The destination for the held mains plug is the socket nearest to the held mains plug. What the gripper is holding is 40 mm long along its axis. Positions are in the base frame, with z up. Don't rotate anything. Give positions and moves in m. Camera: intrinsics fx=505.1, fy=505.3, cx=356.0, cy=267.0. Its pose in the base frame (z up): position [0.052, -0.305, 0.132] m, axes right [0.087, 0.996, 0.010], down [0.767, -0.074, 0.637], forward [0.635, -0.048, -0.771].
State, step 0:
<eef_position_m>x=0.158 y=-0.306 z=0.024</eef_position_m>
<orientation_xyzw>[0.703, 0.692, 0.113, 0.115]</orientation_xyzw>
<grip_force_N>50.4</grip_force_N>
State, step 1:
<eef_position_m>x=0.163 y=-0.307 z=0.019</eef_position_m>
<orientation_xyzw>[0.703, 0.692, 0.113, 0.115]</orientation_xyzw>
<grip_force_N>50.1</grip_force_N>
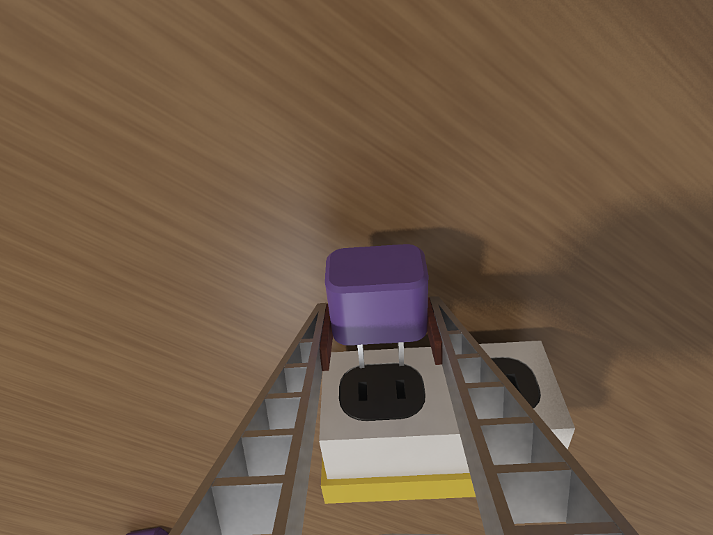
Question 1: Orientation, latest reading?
[0.703, 0.692, 0.113, 0.115]
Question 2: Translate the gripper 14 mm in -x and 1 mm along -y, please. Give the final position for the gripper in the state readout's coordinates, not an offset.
x=0.149 y=-0.308 z=0.019
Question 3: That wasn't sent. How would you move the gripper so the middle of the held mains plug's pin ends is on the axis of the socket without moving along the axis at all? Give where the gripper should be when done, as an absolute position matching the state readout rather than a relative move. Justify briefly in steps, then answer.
Now at x=0.163 y=-0.307 z=0.019
Move by x=0.000 y=-0.001 z=0.004
x: 0.163 + 0.000 = 0.163
y: -0.307 - 0.001 = -0.308
z: 0.019 + 0.004 = 0.023
So: x=0.163 y=-0.308 z=0.023
